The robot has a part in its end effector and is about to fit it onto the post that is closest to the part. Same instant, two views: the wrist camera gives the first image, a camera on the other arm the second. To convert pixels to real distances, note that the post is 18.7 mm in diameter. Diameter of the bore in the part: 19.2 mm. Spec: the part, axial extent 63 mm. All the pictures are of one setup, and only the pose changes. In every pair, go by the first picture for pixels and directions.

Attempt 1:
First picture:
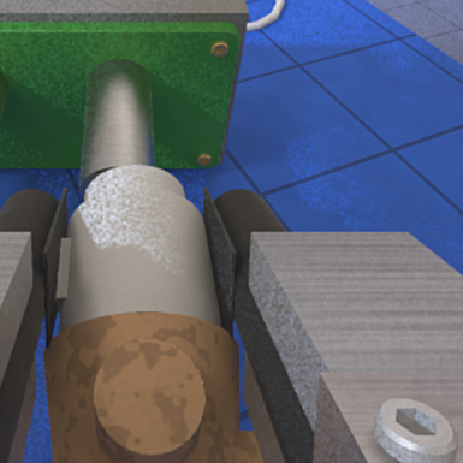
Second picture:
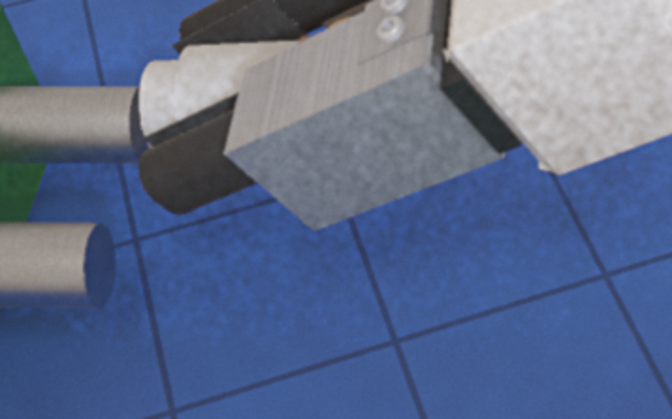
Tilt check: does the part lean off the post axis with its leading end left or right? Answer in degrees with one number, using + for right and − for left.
-1

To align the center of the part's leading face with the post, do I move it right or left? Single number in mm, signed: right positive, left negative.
-3.8
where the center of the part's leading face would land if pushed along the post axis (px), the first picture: [134, 190]

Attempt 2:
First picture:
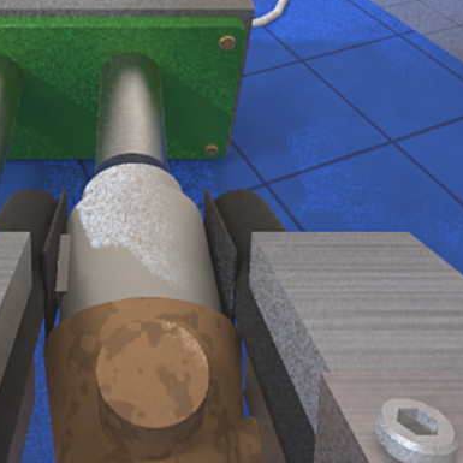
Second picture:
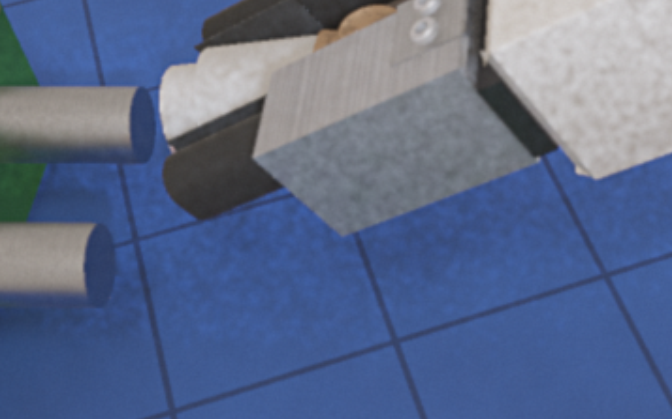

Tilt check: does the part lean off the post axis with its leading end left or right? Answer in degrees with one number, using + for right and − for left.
-2

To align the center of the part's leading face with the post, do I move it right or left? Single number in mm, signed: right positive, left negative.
-0.1
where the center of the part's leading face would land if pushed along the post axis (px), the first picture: [132, 169]

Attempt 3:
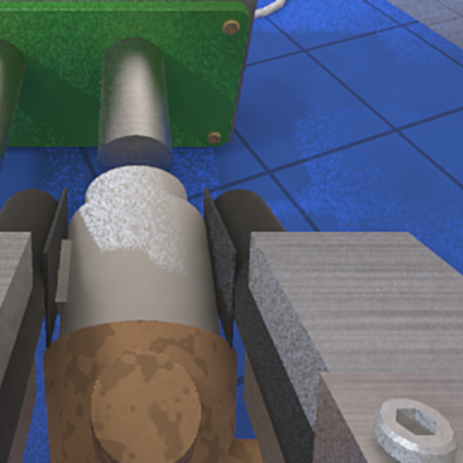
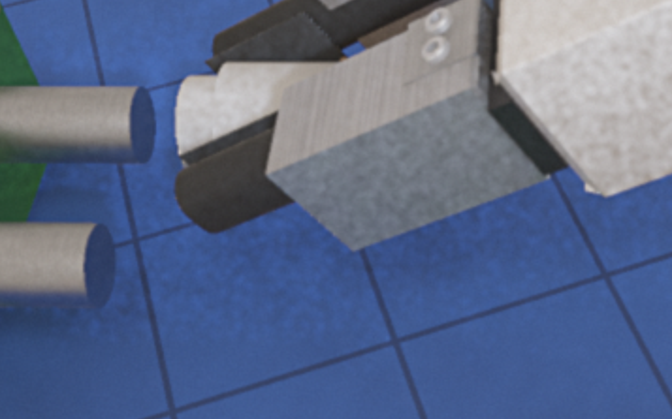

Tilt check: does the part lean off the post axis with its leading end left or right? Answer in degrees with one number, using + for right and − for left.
0

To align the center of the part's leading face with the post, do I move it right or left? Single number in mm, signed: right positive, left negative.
0.0
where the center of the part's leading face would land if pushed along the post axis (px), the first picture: [135, 162]

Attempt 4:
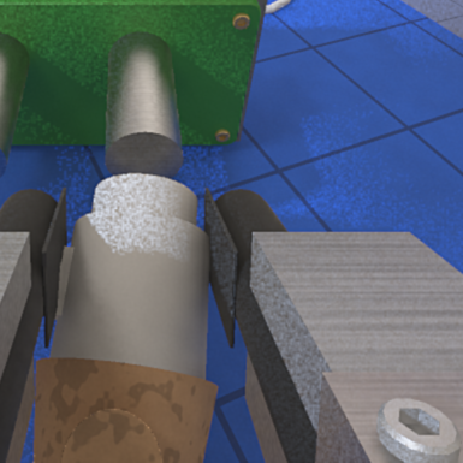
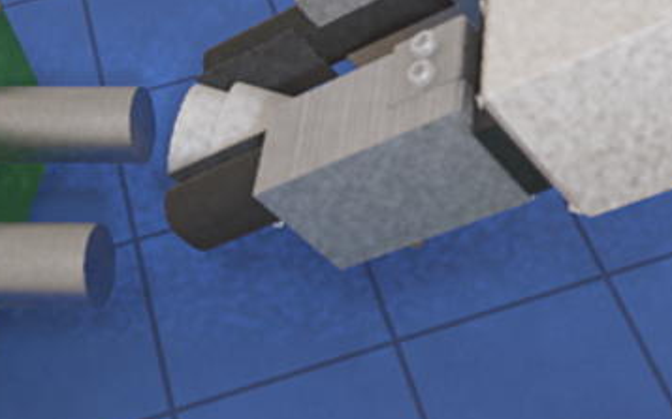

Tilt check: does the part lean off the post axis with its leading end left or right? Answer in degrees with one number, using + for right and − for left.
8

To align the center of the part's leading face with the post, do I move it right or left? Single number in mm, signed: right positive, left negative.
-0.2
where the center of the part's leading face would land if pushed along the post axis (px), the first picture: [145, 166]

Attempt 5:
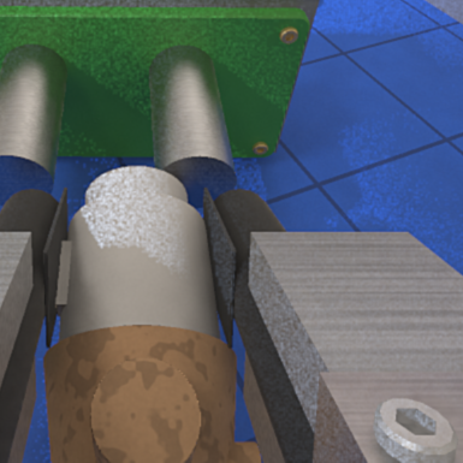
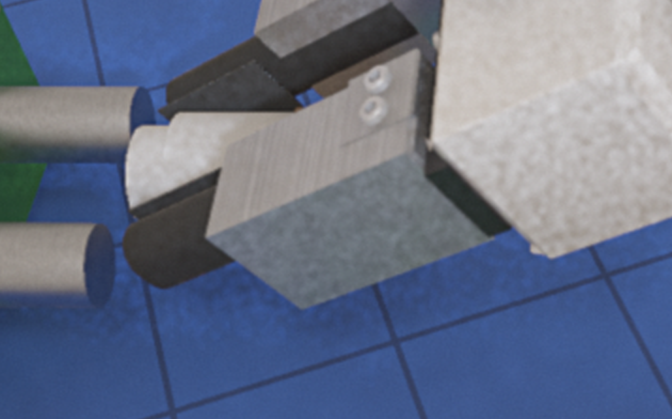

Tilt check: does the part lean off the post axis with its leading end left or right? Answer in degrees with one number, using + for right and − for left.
0

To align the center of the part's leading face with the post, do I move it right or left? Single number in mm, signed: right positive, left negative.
14.0
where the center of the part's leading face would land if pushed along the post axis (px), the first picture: [135, 190]

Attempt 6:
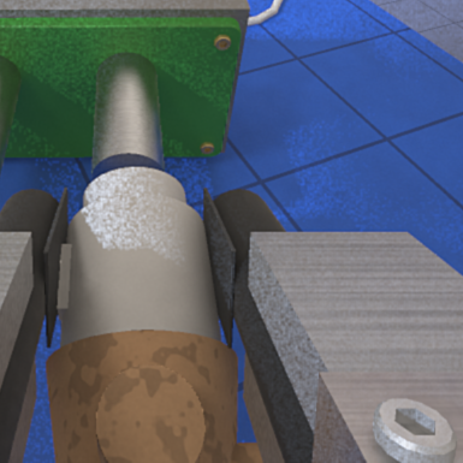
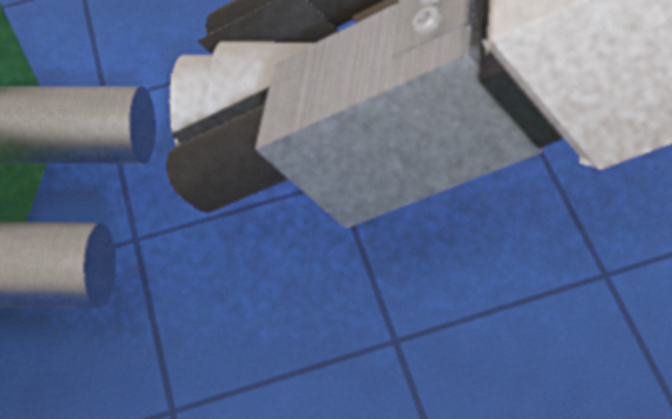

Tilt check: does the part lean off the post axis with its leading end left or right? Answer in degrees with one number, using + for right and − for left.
-1

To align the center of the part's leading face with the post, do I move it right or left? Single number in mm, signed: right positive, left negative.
-1.4
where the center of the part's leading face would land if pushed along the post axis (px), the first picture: [133, 163]
